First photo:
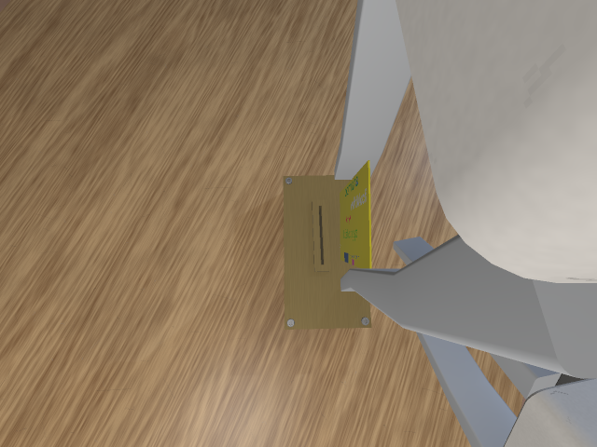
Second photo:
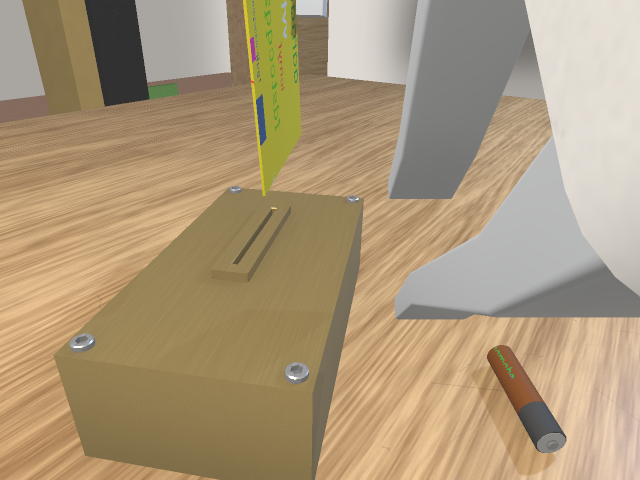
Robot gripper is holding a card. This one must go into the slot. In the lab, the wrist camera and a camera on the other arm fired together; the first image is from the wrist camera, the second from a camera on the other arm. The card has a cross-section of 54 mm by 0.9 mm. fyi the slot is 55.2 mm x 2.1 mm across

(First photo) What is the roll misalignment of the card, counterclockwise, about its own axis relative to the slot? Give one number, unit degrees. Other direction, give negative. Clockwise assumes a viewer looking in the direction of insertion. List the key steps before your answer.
Across its tip, its midline runs from (340, 194) to (340, 258)
Matched to the slot, that would run from (339, 194) to (341, 258)
So it's rolled about 1° clockwise
=> -1
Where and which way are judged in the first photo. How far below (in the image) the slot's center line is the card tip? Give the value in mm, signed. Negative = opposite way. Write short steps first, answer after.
Tip at (340, 226), slot at (321, 234)
Gap along the axis ≈ 31.9 mm
Pushed straight in, it lands at (335, 233)
Its miss has a component of 0.6 px toward the top of the picture
Scale that way ≈ 1.06 px/mm
Offset = 0.6 / 1.06 = 0.6 mm
=> -0.6
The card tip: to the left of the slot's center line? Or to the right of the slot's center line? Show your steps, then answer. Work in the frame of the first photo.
Tip at (340, 226), slot at (321, 234)
Gap along the axis ≈ 31.9 mm
Pushed straight in, it lands at (335, 233)
Its miss has a component of 13.8 px right
Scale that way ≈ 1.08 px/mm
Offset = 13.8 / 1.08 = 12.8 mm
=> right
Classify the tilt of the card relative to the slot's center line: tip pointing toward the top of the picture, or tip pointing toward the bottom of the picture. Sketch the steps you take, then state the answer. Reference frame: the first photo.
Tip at (340, 226)
50 mm back along its center line: (353, 221)
If it were straight, that would be at (353, 207)
The difference has a component of 13.0 px toward the bottom of the picture
At about 1.56 px/mm, that's 13.0 / 1.56 = 8.3 mm
Its rear end leans asin(8.3 / 50) = 10° that way, so its tip points toward the top of the picture
=> up
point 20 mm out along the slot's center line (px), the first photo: (323, 229)
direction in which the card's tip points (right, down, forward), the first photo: [0.00, 0.07, 1.00]
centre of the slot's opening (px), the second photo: (256, 232)
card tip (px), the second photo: (284, 161)
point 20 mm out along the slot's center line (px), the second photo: (254, 188)
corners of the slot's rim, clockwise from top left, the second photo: (271, 208), (275, 208), (237, 263), (232, 262)
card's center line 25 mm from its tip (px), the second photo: (280, 98)
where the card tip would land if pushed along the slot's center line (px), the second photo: (285, 234)
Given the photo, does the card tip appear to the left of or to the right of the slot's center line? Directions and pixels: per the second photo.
right
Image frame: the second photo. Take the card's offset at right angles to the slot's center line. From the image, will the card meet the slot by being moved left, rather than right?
Yes
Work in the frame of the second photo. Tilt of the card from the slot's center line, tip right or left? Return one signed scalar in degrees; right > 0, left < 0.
3
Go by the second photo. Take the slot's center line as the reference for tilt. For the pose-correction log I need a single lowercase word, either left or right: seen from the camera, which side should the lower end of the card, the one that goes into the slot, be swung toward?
left
